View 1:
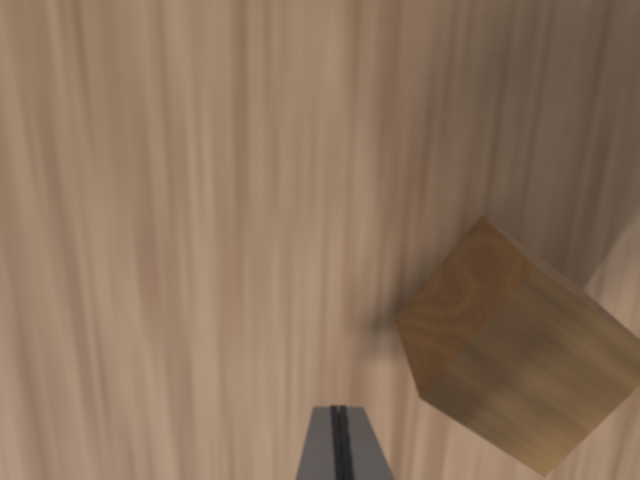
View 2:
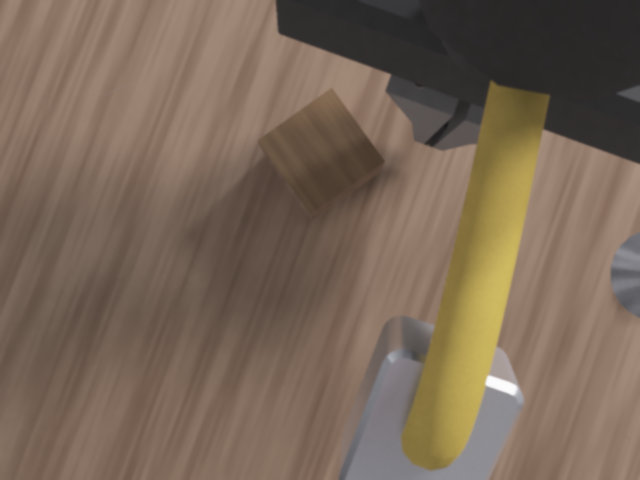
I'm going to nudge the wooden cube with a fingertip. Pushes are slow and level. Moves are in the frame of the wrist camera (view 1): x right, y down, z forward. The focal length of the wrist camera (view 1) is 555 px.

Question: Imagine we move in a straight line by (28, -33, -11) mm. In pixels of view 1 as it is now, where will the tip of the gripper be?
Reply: (447, 302)

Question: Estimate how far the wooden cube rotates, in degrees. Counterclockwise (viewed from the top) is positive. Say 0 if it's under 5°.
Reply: -40

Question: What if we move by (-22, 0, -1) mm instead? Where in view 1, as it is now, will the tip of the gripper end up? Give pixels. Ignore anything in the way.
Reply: (257, 419)

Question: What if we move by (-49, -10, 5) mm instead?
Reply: (161, 378)

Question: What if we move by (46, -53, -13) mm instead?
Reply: (521, 223)

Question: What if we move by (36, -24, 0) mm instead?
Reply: (468, 331)
